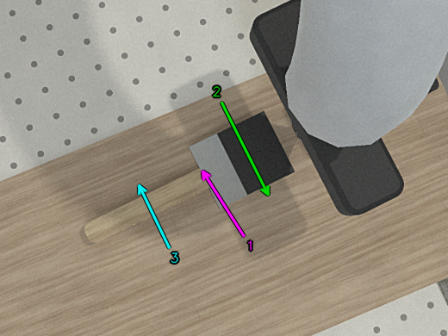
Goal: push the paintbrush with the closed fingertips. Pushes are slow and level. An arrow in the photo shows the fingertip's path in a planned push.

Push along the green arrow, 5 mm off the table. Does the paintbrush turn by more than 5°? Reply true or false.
true
